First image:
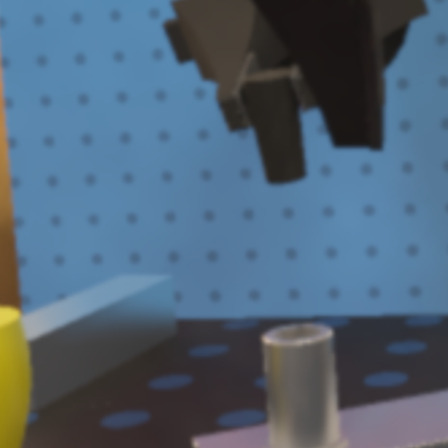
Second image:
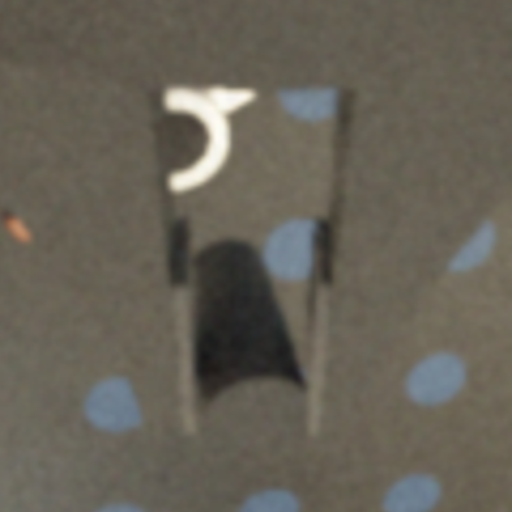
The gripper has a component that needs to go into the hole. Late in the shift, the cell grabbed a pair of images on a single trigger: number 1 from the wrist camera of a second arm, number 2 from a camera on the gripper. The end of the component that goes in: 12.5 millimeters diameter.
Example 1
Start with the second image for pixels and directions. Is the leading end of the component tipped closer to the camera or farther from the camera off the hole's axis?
Closer
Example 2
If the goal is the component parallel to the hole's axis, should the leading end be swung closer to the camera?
No
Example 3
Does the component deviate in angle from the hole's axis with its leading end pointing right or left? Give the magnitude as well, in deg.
Right, 6.4°
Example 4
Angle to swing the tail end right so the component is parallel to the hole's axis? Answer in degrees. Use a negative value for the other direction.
+6.4
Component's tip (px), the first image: (286, 178)
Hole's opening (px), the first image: (297, 333)
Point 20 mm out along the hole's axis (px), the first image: (292, 258)
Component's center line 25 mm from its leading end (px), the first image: (270, 85)
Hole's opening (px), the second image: (174, 142)
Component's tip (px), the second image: (226, 269)
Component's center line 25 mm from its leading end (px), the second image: (255, 399)
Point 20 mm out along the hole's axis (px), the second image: (197, 197)
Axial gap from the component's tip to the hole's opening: 41.2 mm
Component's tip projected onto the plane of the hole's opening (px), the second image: (174, 142)
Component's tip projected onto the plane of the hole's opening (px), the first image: (297, 333)
